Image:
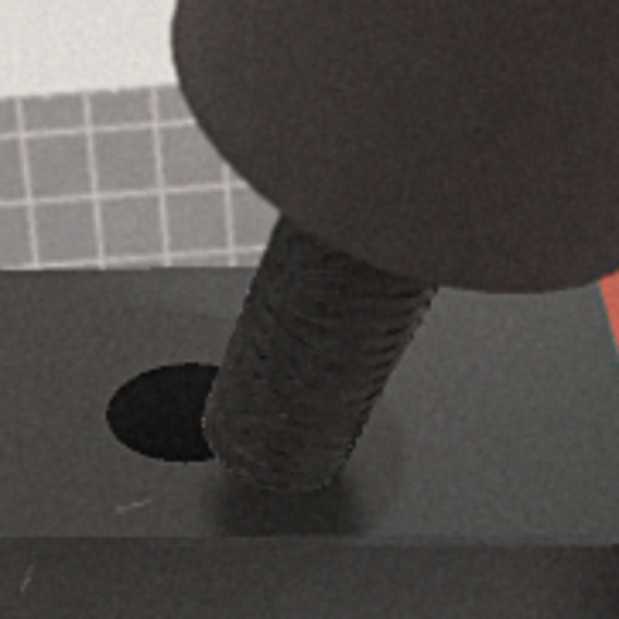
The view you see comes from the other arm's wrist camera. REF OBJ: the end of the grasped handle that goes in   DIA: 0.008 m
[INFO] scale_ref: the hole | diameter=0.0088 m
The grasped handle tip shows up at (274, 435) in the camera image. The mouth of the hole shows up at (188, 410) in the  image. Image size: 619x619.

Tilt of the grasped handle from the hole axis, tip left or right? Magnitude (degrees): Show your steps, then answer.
Tip at (274, 435)
20 mm back along its center line: (405, 149)
If it were straight, that would be at (273, 71)
The difference has a component of 125.3 px right
At about 23.56 px/mm, that's 125.3 / 23.56 = 5.3 mm
Its rear end leans asin(5.3 / 20) = 15° that way, so its tip points left
Final answer: 15 degrees left
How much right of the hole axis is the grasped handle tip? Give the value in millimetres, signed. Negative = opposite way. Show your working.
Tip at (274, 435), hole at (188, 410)
Gap along the axis ≈ 1.4 mm
Pushed straight in, it lands at (274, 457)
Its miss has a component of 84.7 px right
Scale that way ≈ 19.06 px/mm
Offset = 84.7 / 19.06 = 4.4 mm
Final answer: 4.4
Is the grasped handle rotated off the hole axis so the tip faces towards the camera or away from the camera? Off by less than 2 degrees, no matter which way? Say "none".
away
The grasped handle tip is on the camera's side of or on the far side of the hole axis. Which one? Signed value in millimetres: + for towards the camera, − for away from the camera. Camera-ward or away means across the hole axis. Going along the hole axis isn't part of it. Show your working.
Tip at (274, 435), hole at (188, 410)
Gap along the axis ≈ 1.4 mm
Pushed straight in, it lands at (274, 457)
Its miss has a component of 48.7 px towards the camera
Scale that way ≈ 11.75 px/mm
Offset = 48.7 / 11.75 = 4.1 mm
Final answer: 4.1
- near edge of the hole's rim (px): (188, 462)
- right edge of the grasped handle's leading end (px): (345, 445)
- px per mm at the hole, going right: 18.7
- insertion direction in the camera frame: [0.01, 0.77, 0.64]
